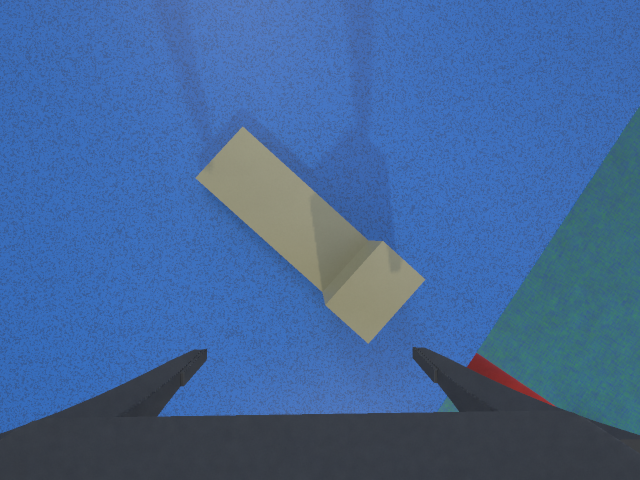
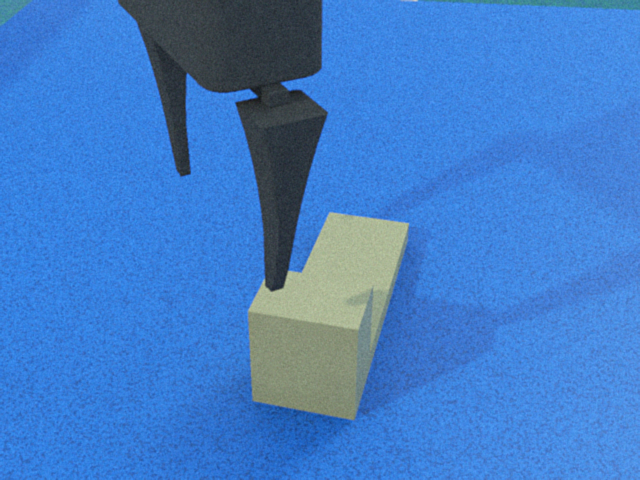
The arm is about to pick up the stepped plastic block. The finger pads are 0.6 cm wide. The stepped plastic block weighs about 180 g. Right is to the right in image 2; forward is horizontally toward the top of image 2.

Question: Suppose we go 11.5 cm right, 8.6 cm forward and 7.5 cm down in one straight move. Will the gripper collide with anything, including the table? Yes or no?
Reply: Yes
